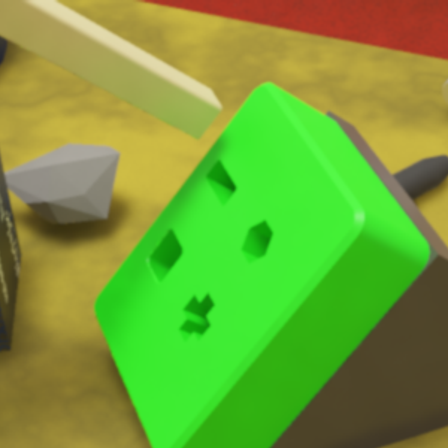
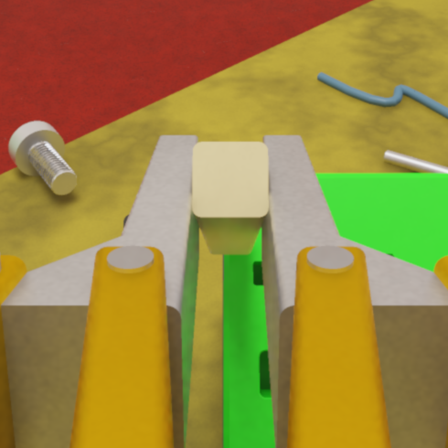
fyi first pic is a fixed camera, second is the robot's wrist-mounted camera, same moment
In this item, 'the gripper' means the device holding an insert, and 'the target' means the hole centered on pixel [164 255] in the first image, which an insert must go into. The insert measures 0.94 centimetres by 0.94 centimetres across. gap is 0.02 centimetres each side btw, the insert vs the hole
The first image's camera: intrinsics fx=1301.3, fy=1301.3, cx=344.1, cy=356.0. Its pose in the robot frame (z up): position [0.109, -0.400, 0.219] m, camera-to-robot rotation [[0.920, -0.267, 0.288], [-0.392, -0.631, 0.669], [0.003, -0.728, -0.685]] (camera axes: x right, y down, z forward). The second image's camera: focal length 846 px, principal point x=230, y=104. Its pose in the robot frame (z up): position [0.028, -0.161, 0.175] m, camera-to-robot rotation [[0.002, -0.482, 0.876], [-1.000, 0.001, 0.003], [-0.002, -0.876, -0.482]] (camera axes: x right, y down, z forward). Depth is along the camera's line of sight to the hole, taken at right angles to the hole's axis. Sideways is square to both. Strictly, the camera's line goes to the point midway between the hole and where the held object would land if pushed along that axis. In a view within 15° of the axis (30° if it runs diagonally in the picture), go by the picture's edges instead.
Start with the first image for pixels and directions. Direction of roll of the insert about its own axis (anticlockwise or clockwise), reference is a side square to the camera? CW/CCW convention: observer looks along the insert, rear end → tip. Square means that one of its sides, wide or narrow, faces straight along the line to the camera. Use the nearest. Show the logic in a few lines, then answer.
Across its tip, its midline runs from x=191, y=130 to x=215, y=97
Square to the camera, that would run from x=193, y=133 to x=213, y=95
So it's rolled about 17° clockwise
Final answer: Clockwise
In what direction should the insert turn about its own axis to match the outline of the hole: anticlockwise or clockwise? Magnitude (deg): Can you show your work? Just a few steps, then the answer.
Across its tip, its midline runs from x=191, y=130 to x=215, y=97
Matched to the hole, that would run from x=191, y=130 to x=215, y=97
So it's rolled about 0°
Final answer: 0°
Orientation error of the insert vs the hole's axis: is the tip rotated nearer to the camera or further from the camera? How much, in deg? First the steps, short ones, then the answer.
If it were straight, the insert would be seen about 58° from end-on
It's seen about 58° from end-on
Its rear end leans 58 - 58 = 0°
Final answer: 0°
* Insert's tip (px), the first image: x=203, y=114
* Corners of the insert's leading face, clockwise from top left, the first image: x=209, y=87, x=223, y=108, x=197, y=141, x=184, y=119
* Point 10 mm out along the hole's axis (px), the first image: x=129, y=240
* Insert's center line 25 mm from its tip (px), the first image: x=113, y=64
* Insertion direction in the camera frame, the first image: [0.68, 0.29, 0.67]
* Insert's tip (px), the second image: x=230, y=232
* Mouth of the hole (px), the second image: x=281, y=374
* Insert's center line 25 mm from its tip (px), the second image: x=230, y=222
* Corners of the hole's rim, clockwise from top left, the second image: x=259, y=351, x=303, y=351, x=304, y=397, x=259, y=397
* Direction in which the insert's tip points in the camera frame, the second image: [0.00, 0.23, 0.97]
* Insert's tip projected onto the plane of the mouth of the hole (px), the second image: x=230, y=235
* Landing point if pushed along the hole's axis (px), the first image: x=226, y=127
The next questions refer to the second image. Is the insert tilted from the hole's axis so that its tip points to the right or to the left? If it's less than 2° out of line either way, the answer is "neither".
neither
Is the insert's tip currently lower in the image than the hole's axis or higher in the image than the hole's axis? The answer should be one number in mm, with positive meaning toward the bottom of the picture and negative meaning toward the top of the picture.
-30.2
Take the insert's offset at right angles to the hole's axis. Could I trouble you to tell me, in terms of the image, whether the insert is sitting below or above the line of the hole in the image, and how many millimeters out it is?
Above, 30.2 mm
